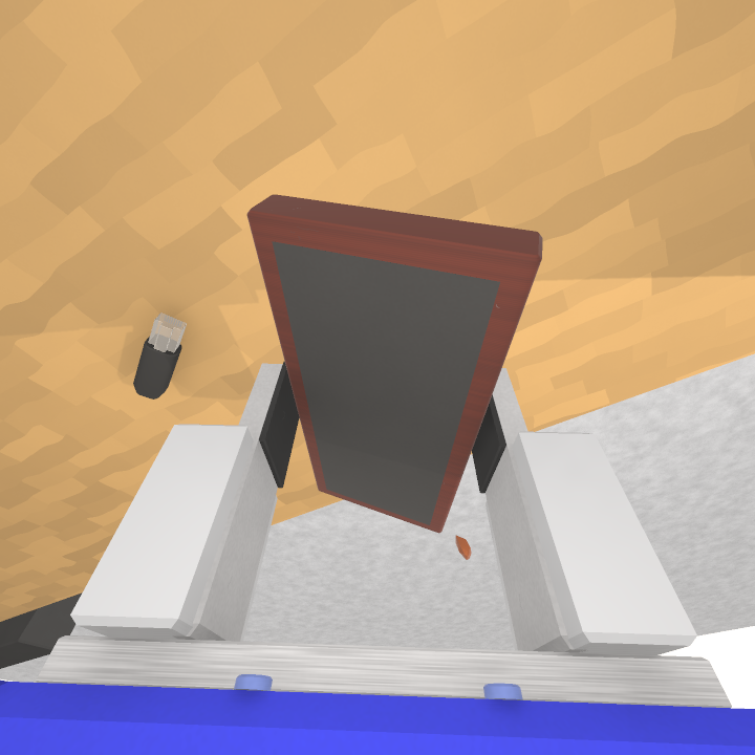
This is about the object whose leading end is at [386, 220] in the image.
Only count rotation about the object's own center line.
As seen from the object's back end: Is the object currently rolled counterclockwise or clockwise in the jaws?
Counterclockwise

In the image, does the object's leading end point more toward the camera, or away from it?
Toward
